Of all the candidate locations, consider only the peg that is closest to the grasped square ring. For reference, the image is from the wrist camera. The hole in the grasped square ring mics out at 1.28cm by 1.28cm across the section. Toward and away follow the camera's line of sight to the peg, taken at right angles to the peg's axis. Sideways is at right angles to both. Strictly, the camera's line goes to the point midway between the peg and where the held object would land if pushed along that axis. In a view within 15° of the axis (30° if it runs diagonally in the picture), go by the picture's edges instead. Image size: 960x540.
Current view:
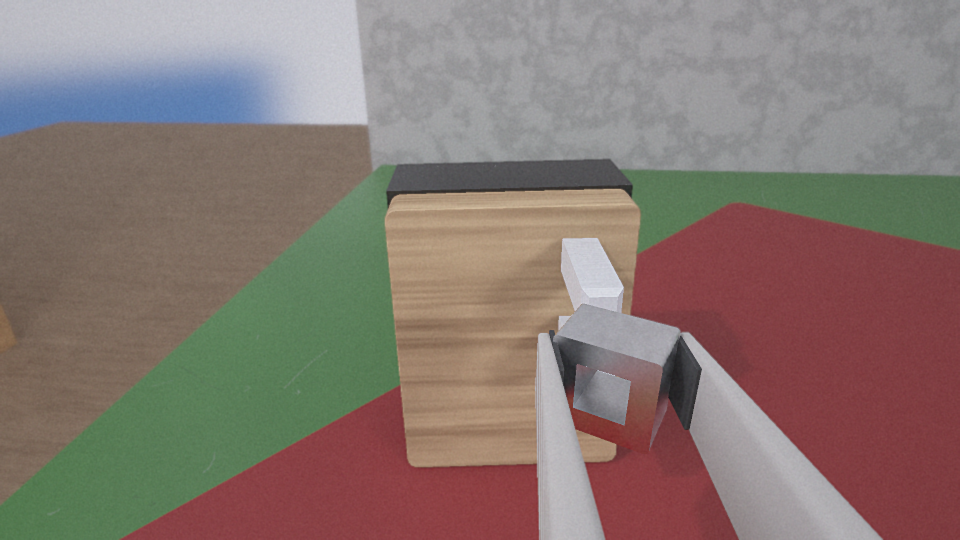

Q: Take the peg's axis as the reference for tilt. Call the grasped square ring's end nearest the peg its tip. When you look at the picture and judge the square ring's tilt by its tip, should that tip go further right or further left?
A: The tip should go further left.
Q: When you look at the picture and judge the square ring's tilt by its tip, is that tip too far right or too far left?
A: The tip is too far right.
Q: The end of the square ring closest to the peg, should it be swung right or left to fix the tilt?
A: It should be swung left.
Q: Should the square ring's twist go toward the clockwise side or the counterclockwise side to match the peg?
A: counterclockwise
